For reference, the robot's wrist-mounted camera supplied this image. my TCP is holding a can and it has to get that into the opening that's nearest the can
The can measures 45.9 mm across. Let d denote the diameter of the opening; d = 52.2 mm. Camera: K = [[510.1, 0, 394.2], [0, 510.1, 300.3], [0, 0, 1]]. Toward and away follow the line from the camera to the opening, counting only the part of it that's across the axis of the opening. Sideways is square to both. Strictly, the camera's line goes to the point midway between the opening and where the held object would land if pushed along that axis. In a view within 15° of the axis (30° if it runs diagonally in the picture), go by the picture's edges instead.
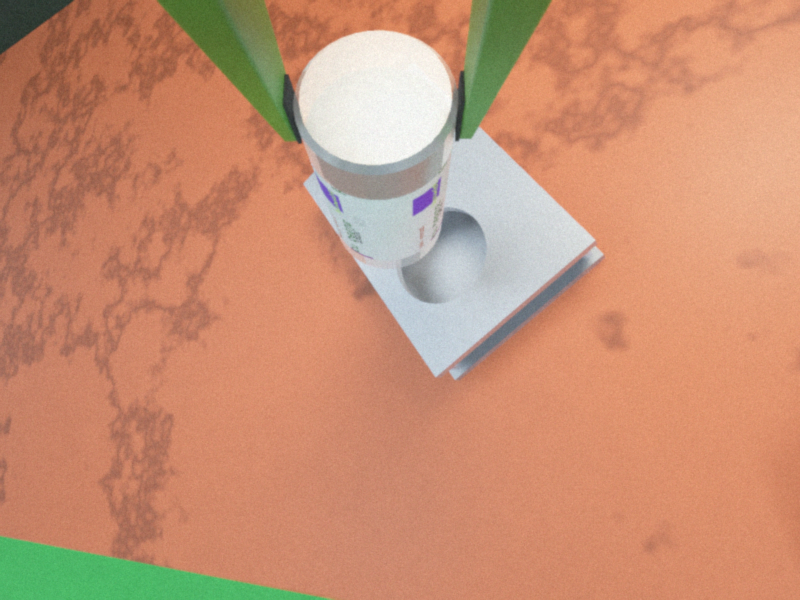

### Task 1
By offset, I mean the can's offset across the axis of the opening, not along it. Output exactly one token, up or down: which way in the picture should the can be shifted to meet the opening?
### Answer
down
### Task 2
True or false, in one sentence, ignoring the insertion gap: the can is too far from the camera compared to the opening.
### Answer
True, it is too far from the camera.
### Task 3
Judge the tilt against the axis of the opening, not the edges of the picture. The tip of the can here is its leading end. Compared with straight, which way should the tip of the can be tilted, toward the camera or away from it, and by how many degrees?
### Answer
Toward the camera, 22.0°
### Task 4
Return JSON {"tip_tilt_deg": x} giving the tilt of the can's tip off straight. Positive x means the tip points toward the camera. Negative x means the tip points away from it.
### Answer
{"tip_tilt_deg": -22.0}
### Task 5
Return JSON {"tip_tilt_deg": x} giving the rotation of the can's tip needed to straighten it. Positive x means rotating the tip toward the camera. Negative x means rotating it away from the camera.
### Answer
{"tip_tilt_deg": 22.0}
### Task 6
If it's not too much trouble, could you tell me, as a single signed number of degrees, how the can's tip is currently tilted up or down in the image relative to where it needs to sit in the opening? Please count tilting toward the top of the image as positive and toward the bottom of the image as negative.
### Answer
-17.8°
